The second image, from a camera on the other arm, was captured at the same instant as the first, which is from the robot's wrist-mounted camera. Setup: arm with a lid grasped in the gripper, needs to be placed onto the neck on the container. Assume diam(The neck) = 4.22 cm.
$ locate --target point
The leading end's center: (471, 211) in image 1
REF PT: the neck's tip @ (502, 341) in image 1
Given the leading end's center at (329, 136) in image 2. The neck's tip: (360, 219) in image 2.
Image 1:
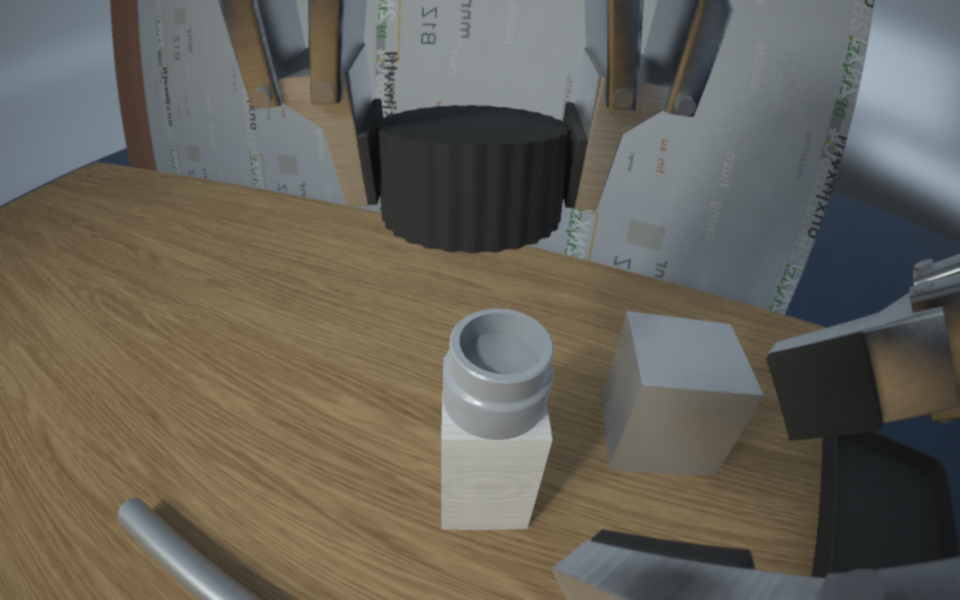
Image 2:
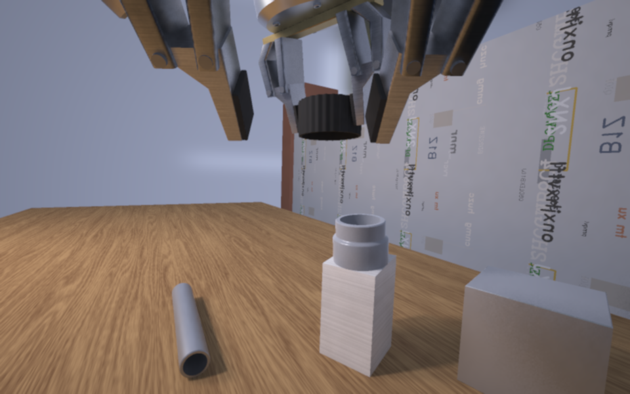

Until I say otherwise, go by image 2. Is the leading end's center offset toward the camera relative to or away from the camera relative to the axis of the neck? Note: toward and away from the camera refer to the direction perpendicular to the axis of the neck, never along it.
toward
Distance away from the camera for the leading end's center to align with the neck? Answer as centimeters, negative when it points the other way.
0.97
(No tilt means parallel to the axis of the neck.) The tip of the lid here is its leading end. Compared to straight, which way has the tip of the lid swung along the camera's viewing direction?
Toward the camera
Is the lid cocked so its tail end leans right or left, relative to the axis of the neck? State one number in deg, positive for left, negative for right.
-1
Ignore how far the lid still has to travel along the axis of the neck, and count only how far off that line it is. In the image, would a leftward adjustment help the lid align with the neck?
No
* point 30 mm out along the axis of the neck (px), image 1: (510, 282)
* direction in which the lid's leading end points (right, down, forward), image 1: [-0.02, 0.83, 0.56]
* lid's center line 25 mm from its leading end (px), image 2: (329, 103)
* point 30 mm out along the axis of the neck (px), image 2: (360, 184)
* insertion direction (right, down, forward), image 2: [0.03, 0.98, 0.18]
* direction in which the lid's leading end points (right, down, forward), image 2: [0.00, 1.00, 0.07]
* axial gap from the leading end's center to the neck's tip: 6.94 cm
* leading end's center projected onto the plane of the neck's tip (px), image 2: (331, 222)
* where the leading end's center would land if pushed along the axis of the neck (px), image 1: (461, 378)
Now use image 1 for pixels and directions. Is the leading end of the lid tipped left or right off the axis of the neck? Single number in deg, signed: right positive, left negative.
3
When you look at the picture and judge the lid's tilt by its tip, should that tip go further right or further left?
The tip should go further left.
